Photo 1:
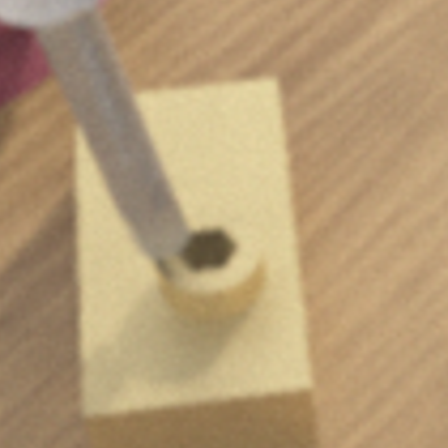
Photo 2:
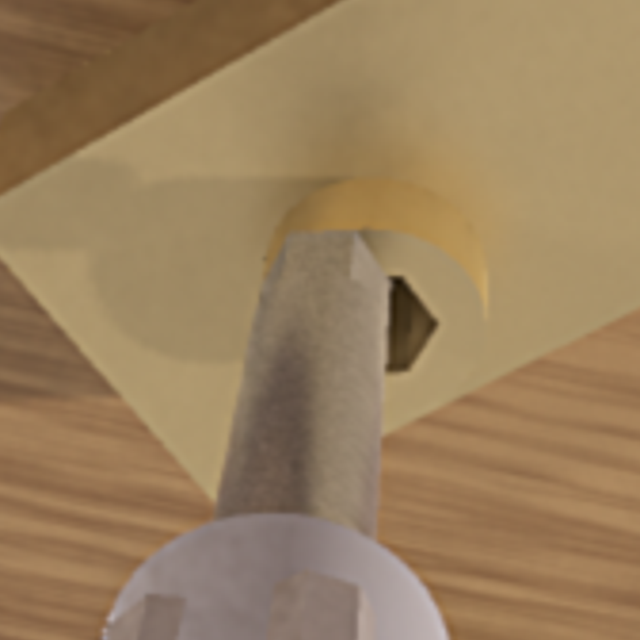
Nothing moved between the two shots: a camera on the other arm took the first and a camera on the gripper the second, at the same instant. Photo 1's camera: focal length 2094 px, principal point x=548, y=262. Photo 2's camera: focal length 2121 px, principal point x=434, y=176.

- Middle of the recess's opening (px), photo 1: x=207, y=249
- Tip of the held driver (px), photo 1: x=164, y=242
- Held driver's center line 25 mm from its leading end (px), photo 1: x=114, y=129
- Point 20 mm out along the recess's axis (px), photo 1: x=192, y=168
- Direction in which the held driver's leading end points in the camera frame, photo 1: [0.18, 0.70, 0.69]
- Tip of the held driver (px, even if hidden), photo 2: x=326, y=280
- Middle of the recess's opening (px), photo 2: x=372, y=325
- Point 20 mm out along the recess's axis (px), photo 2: x=360, y=491
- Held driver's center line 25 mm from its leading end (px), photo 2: x=307, y=426
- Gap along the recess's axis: 2.5 mm
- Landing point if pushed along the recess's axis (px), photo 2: x=327, y=261
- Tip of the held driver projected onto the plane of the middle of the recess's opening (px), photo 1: x=166, y=252
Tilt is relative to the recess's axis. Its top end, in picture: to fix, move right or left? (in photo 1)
right
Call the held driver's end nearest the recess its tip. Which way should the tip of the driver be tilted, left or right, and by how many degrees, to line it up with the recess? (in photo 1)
Left, 8.9 degrees
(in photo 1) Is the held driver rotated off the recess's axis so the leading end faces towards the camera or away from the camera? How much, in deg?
8.2° towards
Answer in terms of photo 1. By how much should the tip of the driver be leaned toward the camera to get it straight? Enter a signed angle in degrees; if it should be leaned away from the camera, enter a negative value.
-8.2°
